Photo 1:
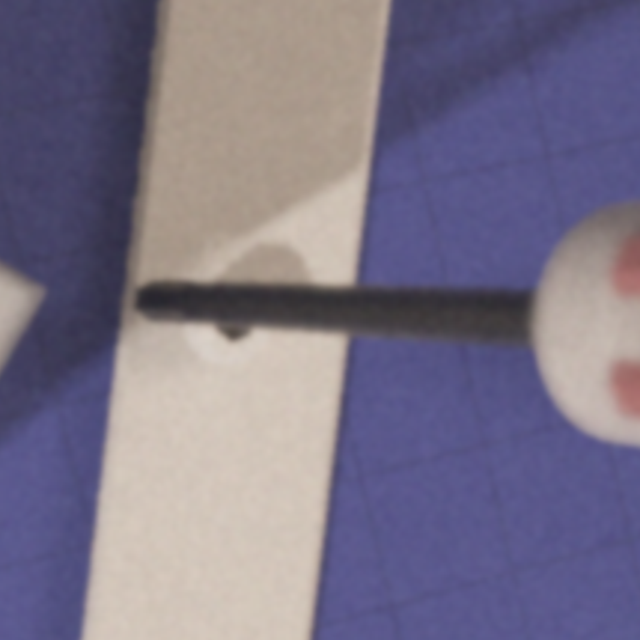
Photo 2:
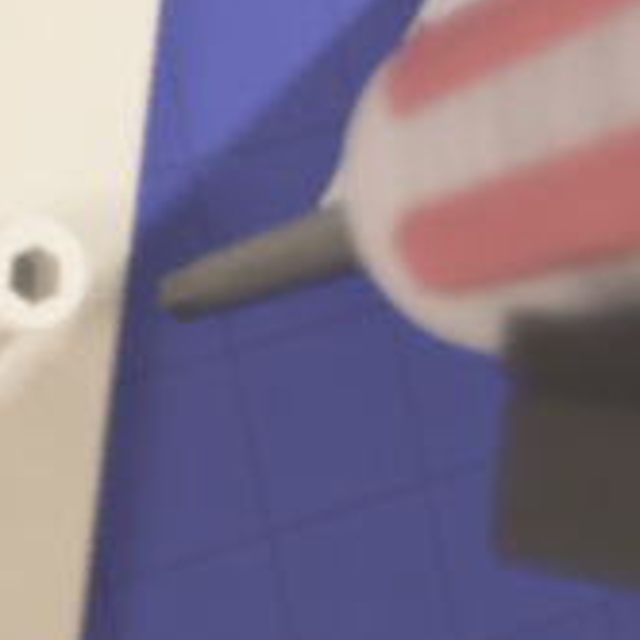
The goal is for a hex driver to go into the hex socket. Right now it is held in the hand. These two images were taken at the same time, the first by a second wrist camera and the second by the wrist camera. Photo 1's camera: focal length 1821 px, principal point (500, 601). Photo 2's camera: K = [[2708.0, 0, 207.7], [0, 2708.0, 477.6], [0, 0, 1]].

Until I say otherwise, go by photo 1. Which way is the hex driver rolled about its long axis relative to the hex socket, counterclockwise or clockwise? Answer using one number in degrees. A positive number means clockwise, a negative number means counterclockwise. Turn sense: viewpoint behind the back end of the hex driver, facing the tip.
-2
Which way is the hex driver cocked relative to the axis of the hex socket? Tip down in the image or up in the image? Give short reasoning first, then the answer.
Tip at (151, 300)
50 mm back along its center line: (460, 315)
If it were straight, that would be at (274, 239)
The difference has a component of 66.9 px down in the image
At about 15.38 px/mm, that's 66.9 / 15.38 = 4.3 mm
Its back end leans asin(4.3 / 50) = 5° that way, so its tip points up in the image
So: Up
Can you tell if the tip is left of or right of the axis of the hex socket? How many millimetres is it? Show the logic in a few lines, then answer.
Tip at (151, 300), hex socket at (234, 320)
Gap along the axis ≈ 4.6 mm
Pushed straight in, it lands at (143, 304)
Its miss has a component of 91.4 px left
Scale that way ≈ 10.76 px/mm
Offset = 91.4 / 10.76 = 8.5 mm
So: Left, 8.5 mm
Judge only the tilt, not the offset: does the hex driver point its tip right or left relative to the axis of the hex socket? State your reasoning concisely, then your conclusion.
Tip at (151, 300)
50 mm back along its center line: (460, 315)
If it were straight, that would be at (274, 239)
The difference has a component of 194.1 px right
At about 14.69 px/mm, that's 194.1 / 14.69 = 13.2 mm
Its back end leans asin(13.2 / 50) = 15° that way, so its tip points left
So: Left
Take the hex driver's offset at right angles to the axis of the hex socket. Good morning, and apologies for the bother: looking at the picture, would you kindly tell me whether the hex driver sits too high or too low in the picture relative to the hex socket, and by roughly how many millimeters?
Too high, by 1.3 mm
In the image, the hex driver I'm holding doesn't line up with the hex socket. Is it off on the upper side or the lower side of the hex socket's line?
upper
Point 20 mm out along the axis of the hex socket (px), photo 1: (282, 304)
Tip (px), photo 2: (183, 295)
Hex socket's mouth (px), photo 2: (36, 276)
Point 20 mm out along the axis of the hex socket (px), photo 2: (172, 279)
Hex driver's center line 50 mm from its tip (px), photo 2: (390, 223)
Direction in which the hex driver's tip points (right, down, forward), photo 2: [-0.20, 0.00, 0.98]
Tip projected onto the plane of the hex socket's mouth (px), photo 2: (152, 294)
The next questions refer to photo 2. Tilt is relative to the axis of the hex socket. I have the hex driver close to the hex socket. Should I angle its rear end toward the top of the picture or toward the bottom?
Bottom
